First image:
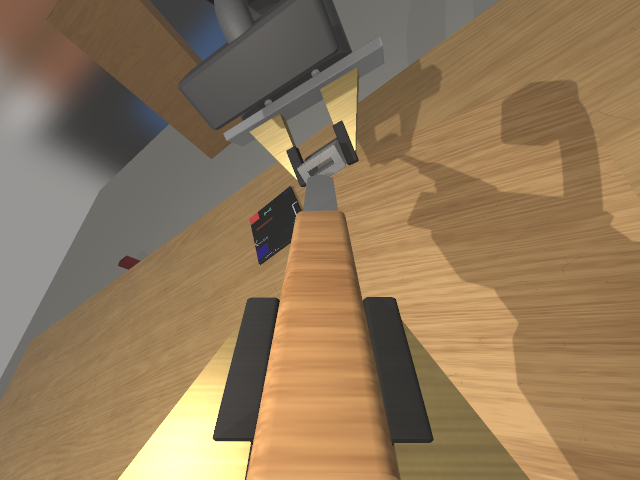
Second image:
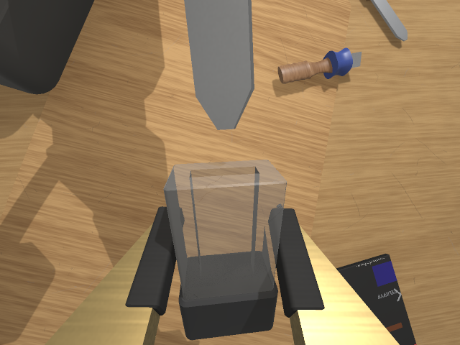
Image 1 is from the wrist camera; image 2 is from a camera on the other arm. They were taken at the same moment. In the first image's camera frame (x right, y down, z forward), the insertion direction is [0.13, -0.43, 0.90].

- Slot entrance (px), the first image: [321, 167]
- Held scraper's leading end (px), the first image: [320, 175]
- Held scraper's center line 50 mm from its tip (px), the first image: [320, 210]
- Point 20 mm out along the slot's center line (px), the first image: [316, 173]
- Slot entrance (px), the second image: [224, 171]
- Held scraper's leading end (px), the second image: [226, 129]
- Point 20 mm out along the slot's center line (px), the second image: [221, 79]
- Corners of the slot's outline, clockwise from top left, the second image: [190, 169], [255, 166], [259, 173], [189, 177]
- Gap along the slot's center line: 10 mm
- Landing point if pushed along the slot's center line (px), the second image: [227, 167]
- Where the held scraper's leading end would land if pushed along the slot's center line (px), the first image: [322, 172]
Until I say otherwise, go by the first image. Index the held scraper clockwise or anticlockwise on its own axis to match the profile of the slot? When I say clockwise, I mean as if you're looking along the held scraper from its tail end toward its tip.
Anticlockwise
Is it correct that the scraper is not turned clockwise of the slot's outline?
No
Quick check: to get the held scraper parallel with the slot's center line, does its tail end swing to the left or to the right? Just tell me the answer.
Left
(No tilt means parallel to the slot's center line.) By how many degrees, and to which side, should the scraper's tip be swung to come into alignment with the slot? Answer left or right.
7 degrees, right
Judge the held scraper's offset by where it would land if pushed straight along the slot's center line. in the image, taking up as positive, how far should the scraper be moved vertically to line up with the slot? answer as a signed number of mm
+3 mm
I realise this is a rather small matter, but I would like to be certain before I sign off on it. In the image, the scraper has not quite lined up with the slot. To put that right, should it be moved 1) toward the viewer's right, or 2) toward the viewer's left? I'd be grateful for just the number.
2
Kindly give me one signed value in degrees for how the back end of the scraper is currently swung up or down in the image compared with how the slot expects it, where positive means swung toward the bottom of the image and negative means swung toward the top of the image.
+5°
